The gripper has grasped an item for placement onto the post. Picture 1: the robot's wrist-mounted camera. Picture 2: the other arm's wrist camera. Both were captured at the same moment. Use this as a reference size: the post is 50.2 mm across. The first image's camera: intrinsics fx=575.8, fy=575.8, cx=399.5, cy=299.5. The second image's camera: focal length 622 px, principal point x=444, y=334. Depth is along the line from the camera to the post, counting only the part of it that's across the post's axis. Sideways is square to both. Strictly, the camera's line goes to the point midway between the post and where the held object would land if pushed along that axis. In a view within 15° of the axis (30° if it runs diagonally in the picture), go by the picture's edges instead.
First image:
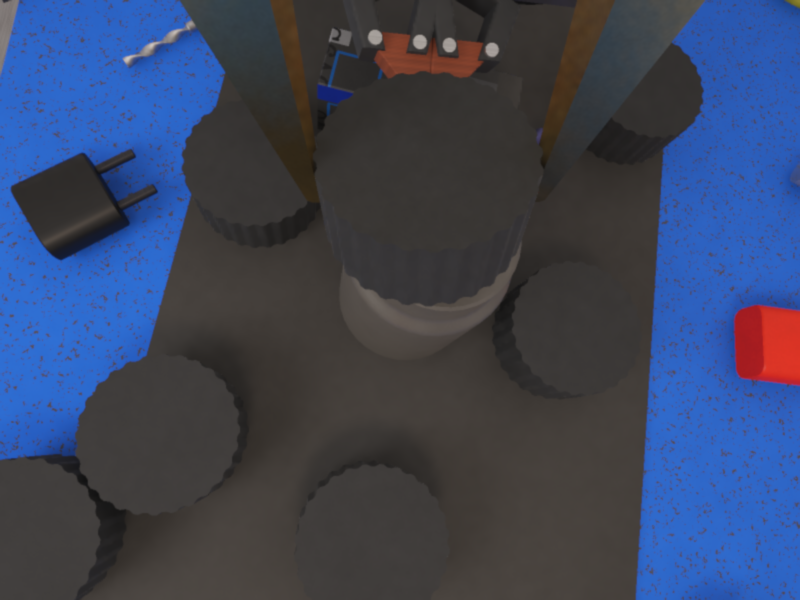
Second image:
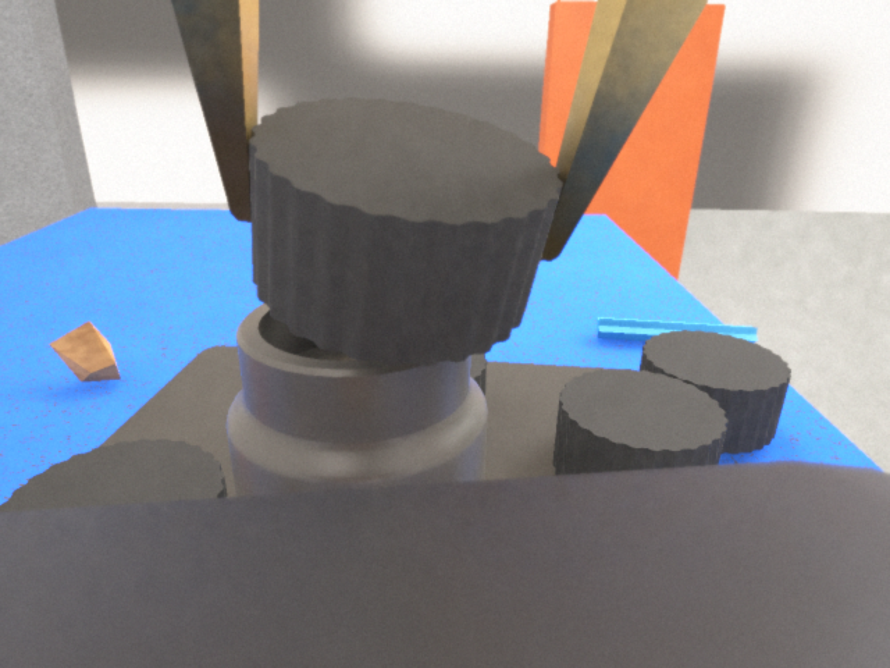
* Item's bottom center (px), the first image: x=423, y=218
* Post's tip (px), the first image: x=444, y=231
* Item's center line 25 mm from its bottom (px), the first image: x=427, y=162
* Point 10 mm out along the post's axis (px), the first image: x=451, y=219
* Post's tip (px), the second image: x=356, y=319
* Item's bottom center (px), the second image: x=393, y=278
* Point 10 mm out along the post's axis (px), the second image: x=354, y=275
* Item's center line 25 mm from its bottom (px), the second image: x=409, y=166
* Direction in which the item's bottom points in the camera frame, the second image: [-0.16, 0.79, 0.59]
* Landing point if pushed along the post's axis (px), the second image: x=394, y=319
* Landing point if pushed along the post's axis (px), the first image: x=418, y=229
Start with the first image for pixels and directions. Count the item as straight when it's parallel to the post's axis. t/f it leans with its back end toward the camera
false
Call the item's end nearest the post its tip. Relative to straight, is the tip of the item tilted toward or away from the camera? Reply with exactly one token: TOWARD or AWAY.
TOWARD
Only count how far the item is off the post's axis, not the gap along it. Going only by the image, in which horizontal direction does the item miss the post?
Leftward
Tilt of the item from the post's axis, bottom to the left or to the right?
Right
